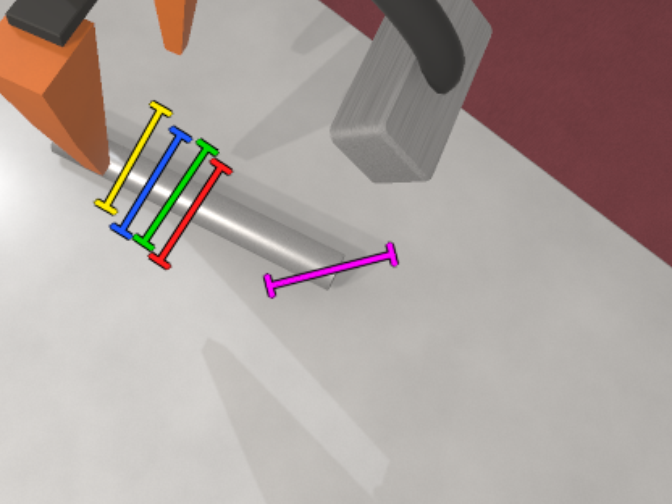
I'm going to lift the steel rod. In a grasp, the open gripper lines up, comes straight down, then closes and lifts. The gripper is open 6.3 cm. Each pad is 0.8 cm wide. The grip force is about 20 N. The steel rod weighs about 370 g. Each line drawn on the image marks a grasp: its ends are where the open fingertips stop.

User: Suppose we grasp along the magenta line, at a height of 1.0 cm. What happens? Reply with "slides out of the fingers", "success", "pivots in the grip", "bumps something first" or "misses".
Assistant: slides out of the fingers
